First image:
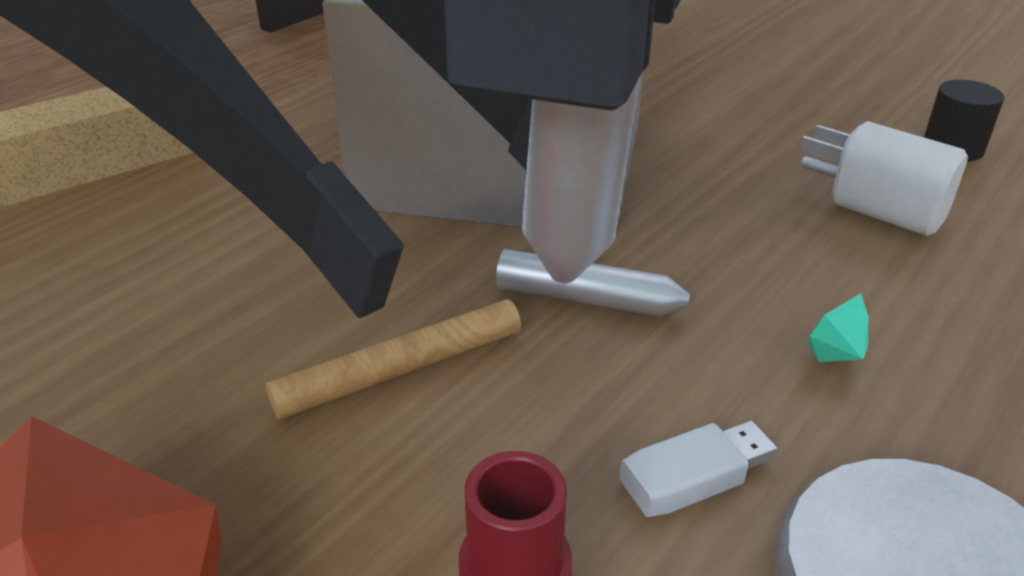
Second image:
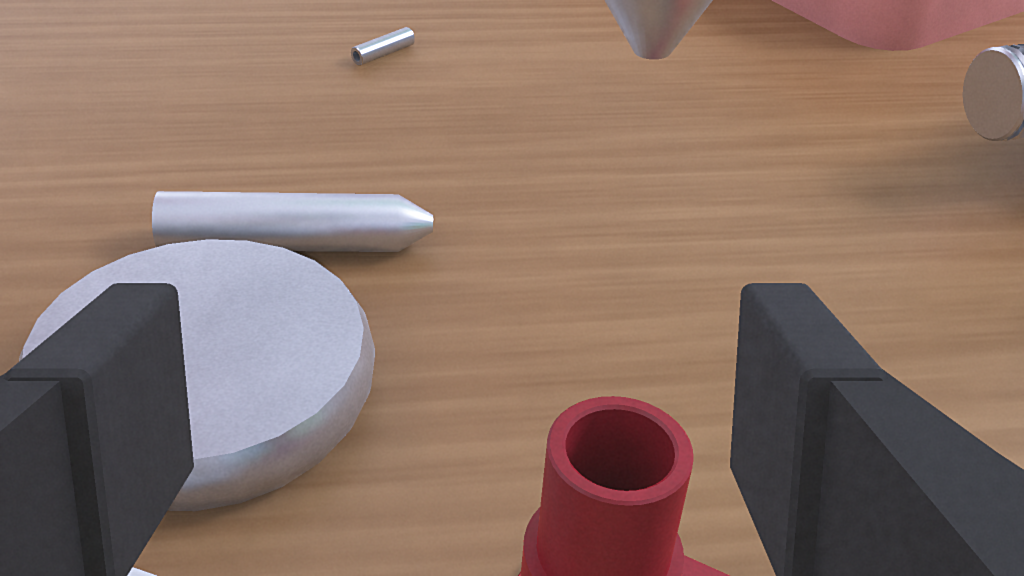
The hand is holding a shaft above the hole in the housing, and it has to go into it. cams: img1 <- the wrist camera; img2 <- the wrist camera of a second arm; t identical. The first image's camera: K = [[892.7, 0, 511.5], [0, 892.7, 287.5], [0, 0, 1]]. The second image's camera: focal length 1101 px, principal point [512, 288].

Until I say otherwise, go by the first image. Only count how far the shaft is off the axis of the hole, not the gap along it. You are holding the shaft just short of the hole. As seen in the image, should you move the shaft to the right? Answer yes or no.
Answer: No

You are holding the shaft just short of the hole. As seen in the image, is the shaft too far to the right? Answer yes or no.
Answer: Yes

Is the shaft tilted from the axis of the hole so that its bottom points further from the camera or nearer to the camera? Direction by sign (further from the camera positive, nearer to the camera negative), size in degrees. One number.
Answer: -0.7

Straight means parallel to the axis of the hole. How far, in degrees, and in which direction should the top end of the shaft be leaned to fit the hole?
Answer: 3.6° to the left

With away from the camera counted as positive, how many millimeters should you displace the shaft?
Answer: 4.4 mm
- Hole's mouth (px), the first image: [515, 487]
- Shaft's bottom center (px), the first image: [563, 275]
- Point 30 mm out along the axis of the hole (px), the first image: [516, 377]
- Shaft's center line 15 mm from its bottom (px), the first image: [573, 193]
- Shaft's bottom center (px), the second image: [652, 51]
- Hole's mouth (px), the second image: [620, 446]
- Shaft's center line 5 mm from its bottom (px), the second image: [655, 9]
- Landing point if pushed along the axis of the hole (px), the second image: [601, 402]
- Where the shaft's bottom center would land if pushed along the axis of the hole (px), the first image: [553, 506]

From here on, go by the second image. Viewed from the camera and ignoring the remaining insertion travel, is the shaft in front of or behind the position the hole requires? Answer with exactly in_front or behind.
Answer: behind

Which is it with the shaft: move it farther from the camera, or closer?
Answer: Move it closer to the camera, 8.0 mm.
